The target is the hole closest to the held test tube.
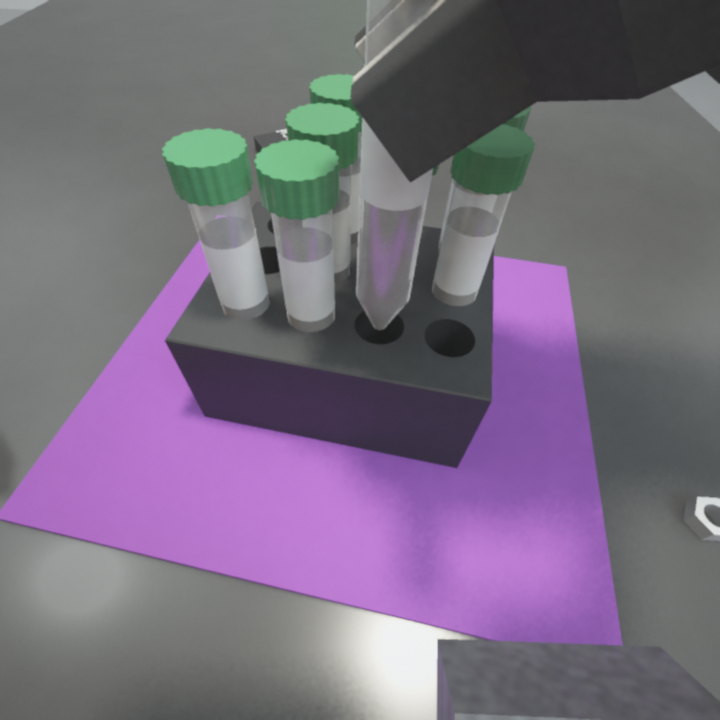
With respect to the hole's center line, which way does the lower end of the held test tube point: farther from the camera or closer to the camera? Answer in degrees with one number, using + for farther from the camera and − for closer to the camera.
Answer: 0
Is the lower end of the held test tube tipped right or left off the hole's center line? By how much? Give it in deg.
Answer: Left, 1 degree
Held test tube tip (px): (379, 325)
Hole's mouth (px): (379, 325)
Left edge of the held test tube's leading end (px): (373, 324)
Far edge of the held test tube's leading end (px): (379, 320)
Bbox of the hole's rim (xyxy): [354, 307, 404, 344]
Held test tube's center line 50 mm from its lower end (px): (395, 173)
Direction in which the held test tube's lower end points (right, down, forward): [-0.04, 0.61, 0.79]
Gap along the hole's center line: 0.0024 m
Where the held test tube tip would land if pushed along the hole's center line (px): (379, 330)
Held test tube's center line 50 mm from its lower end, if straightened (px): (393, 173)
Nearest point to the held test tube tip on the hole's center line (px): (379, 320)
